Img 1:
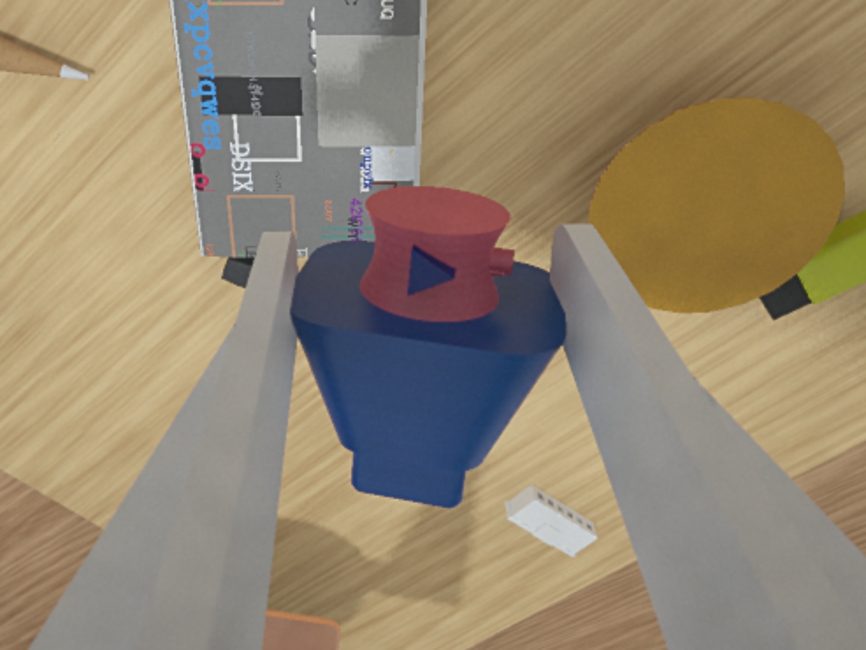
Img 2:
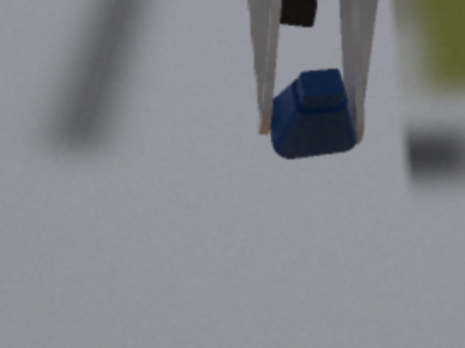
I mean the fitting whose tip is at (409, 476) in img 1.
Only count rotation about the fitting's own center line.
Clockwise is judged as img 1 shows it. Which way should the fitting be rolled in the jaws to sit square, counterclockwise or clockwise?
counterclockwise
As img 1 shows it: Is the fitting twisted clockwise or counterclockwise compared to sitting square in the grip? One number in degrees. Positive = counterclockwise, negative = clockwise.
-11
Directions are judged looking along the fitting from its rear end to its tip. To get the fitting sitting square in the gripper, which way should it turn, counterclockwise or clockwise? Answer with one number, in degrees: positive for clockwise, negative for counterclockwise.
-11
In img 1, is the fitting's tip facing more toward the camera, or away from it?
away
